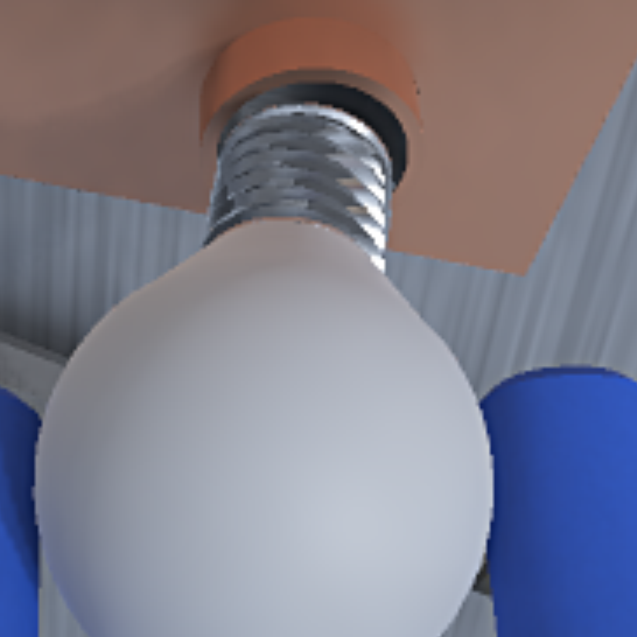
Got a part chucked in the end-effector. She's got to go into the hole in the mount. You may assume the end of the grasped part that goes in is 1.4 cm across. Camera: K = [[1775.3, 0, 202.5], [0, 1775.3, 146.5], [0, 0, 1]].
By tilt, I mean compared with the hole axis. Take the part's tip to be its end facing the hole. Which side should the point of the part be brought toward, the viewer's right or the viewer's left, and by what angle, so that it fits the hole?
The viewer's left, 8°
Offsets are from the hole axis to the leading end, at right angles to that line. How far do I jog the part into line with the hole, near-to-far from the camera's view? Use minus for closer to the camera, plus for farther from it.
+1.0 mm
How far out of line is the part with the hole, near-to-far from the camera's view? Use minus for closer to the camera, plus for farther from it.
-1.0 mm
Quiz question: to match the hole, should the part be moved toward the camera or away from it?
Away from it
